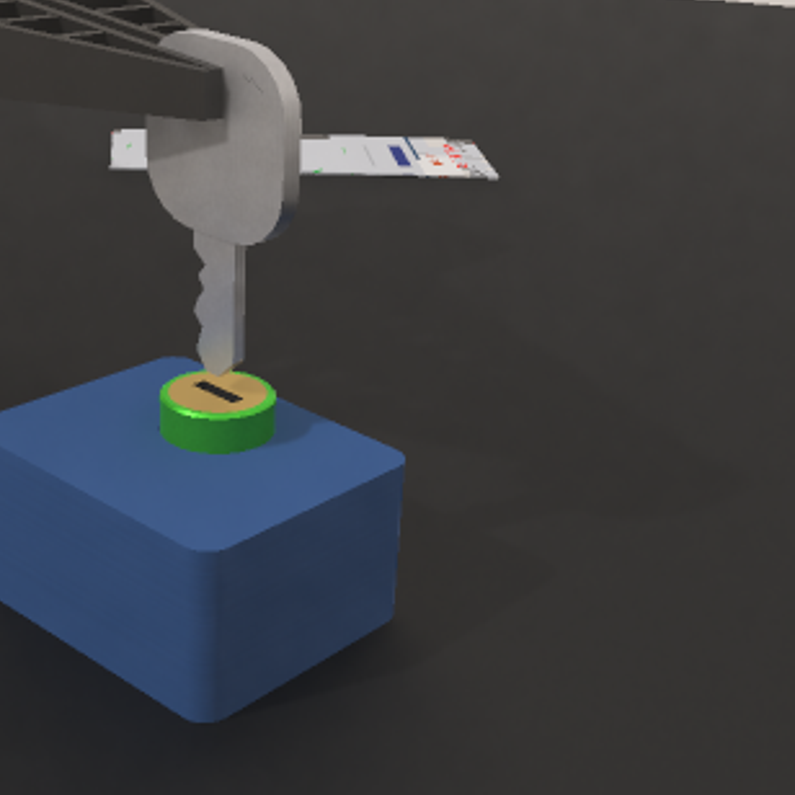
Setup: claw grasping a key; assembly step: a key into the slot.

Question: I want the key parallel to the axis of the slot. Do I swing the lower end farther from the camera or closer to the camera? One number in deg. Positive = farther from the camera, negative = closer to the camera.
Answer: 0
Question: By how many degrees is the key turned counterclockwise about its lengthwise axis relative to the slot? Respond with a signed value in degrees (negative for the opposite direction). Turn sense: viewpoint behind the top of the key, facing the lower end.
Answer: 0
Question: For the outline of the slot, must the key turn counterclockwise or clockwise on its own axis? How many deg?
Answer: 0°
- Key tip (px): [217, 372]
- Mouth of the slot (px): [218, 391]
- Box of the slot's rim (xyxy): [191, 380, 244, 403]
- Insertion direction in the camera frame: [-0.08, 0.91, 0.41]
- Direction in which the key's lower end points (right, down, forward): [-0.08, 0.91, 0.41]
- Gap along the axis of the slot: 3 mm
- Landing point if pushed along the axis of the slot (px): [217, 392]
